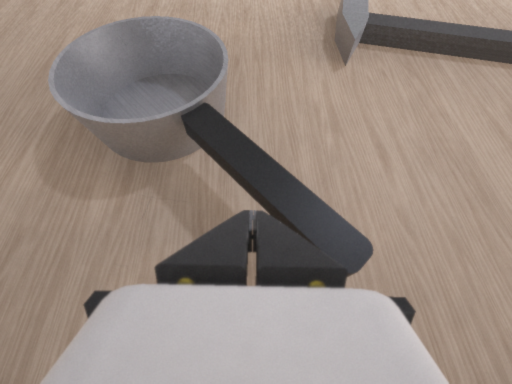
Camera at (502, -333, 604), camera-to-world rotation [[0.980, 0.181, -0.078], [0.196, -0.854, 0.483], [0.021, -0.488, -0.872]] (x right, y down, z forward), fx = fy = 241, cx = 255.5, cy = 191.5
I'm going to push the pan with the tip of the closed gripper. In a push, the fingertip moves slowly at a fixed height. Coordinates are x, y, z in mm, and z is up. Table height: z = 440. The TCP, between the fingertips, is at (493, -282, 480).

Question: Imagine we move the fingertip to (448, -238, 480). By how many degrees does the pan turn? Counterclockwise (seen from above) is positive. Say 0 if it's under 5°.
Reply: 0
